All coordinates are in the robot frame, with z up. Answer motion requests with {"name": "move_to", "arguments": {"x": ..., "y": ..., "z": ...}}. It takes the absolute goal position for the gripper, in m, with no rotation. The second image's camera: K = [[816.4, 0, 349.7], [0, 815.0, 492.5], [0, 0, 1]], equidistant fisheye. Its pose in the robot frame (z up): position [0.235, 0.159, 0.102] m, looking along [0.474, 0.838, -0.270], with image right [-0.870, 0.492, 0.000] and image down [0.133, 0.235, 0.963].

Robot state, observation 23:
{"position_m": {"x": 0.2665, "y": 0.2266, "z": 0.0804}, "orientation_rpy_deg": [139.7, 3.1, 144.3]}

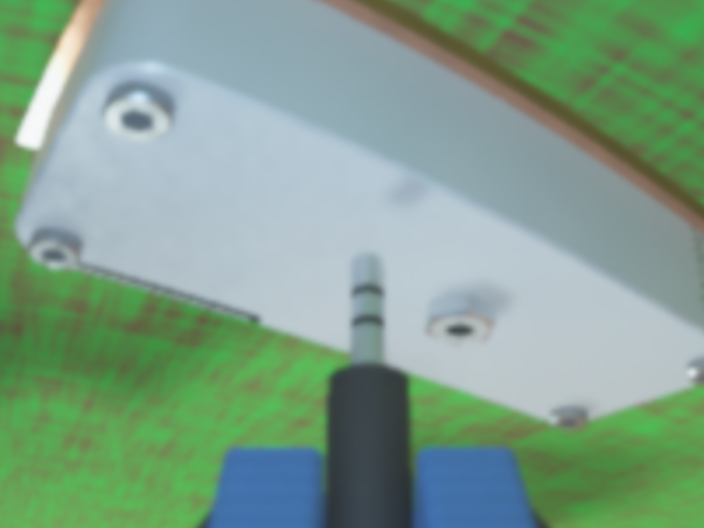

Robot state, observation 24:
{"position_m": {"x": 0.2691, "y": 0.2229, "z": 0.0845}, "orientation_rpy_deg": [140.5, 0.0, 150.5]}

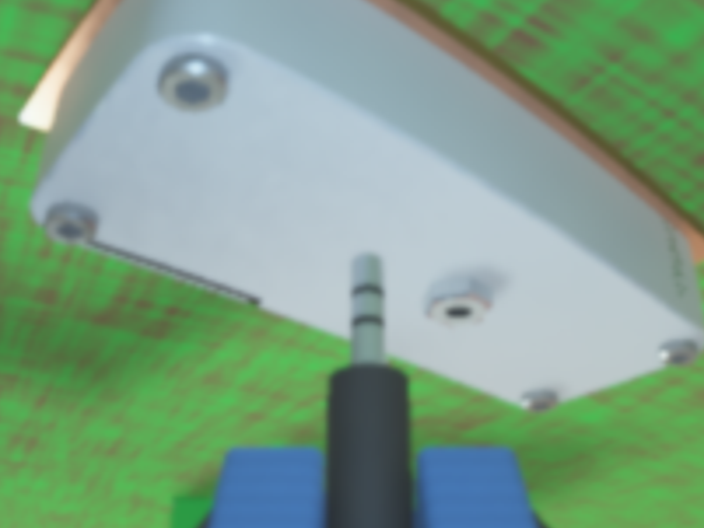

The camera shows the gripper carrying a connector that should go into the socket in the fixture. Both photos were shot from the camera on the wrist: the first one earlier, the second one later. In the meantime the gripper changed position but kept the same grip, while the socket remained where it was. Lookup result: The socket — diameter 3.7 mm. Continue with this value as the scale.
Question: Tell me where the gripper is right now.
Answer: {"x": 0.2691, "y": 0.2229, "z": 0.0845}
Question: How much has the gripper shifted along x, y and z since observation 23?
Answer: {"x": 0.0026, "y": -0.0037, "z": 0.0041}
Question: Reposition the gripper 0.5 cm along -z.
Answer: {"name": "move_to", "arguments": {"x": 0.2691, "y": 0.2229, "z": 0.0795}}
